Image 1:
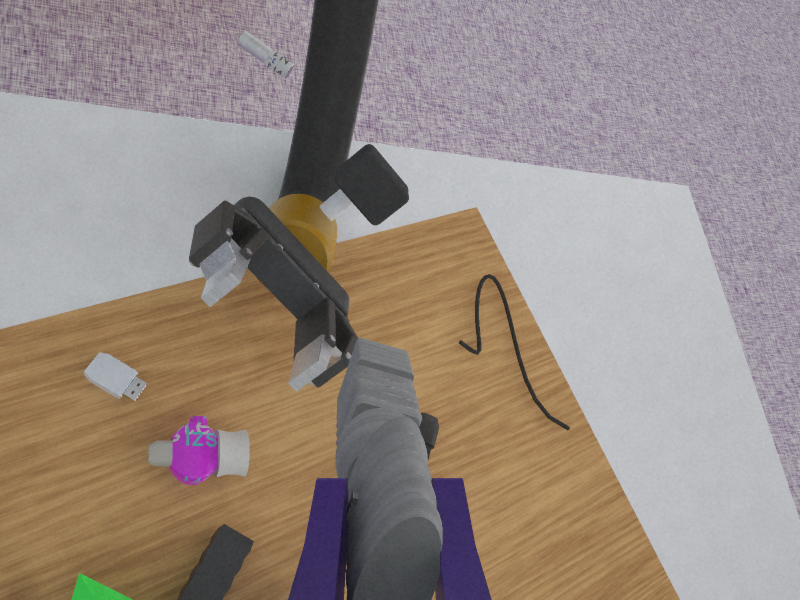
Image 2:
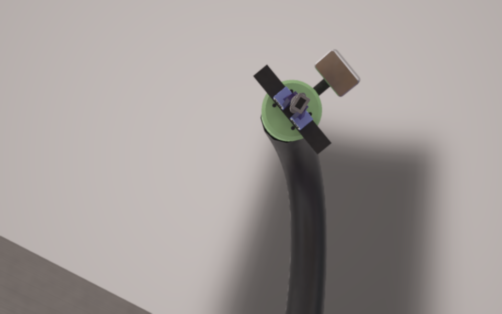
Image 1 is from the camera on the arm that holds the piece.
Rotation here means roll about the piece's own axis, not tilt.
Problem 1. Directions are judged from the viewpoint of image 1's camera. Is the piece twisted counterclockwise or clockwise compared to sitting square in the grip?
Clockwise
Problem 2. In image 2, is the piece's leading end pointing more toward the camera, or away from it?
Toward
